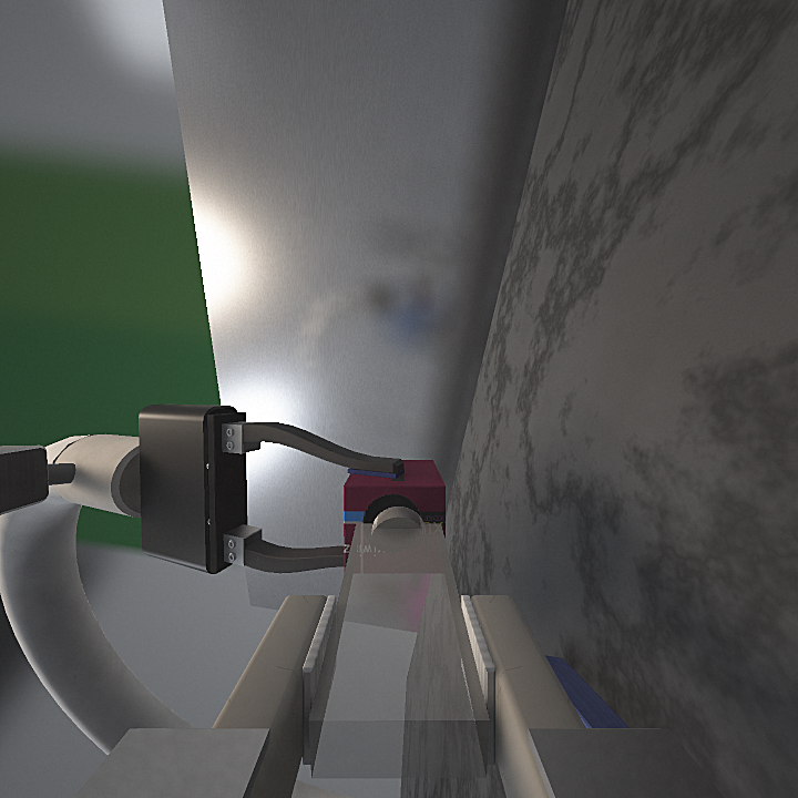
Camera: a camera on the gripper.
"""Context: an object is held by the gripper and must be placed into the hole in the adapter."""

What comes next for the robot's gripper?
Tilt the object's tail end 7 deg to the near side, pivoting on its leading end. Shift the object 3 mm left. Then push it straight in.

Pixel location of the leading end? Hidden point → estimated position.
(398, 530)

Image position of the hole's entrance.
(392, 523)

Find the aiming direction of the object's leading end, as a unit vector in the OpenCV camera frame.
[0.00, -0.15, 0.99]

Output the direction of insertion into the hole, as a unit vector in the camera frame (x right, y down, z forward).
[0.00, -0.03, 1.00]

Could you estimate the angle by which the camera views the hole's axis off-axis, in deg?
23

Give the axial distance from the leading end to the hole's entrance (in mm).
6

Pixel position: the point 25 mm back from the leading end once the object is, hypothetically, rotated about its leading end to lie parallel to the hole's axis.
(398, 562)

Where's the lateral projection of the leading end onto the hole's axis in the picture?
(392, 529)
